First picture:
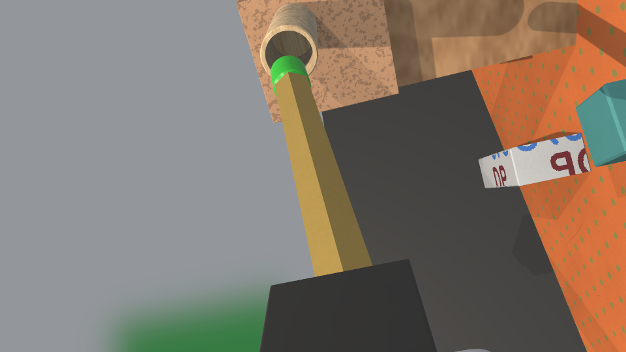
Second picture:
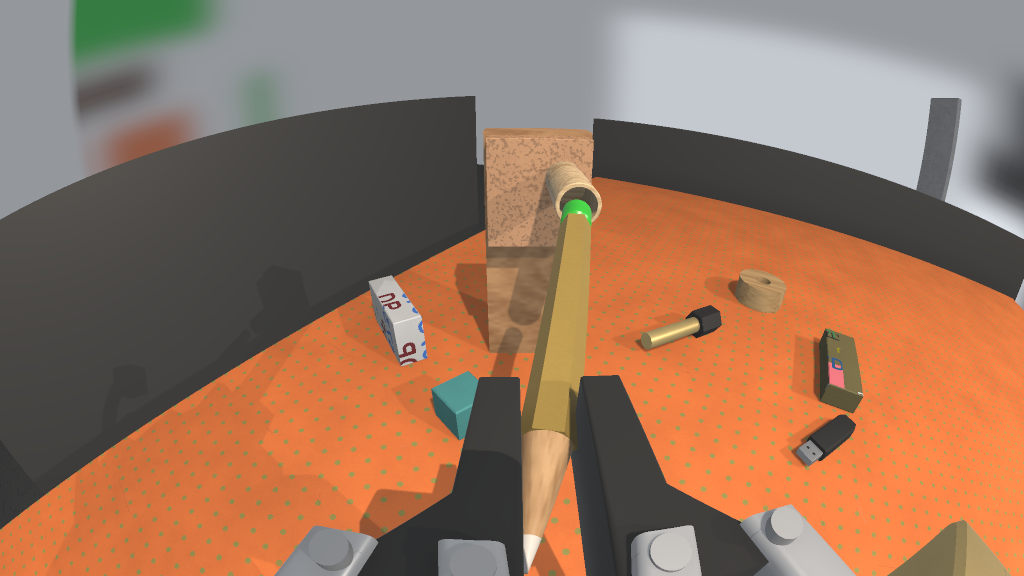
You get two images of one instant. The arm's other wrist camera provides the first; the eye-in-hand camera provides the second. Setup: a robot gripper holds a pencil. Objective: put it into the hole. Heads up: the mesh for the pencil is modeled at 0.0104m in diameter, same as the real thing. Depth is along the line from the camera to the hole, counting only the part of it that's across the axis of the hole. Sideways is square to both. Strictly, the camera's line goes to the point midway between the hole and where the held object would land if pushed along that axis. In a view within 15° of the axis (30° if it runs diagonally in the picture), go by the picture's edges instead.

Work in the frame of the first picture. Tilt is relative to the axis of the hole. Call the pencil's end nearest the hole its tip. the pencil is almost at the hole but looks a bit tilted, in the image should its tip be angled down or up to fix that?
its tip should be angled down.
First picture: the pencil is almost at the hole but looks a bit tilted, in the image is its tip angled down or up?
its tip is angled up.
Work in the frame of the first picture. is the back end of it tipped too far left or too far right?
right
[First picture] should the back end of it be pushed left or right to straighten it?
left
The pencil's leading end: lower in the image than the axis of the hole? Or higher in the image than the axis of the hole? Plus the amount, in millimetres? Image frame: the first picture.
lower, 2.3 mm
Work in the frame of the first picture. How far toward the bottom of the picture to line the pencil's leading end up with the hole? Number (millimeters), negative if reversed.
-2.3
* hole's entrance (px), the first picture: [289, 55]
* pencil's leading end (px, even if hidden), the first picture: [287, 71]
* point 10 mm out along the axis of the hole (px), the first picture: [287, 63]
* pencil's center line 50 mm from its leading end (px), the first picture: [315, 170]
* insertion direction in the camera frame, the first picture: [0.00, -0.47, 0.88]
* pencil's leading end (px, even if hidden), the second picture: [577, 212]
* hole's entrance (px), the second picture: [578, 205]
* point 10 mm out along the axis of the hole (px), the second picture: [583, 213]
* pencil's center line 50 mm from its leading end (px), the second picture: [567, 293]
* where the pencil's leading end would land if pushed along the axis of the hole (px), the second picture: [573, 204]
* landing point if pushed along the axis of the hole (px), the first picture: [289, 62]
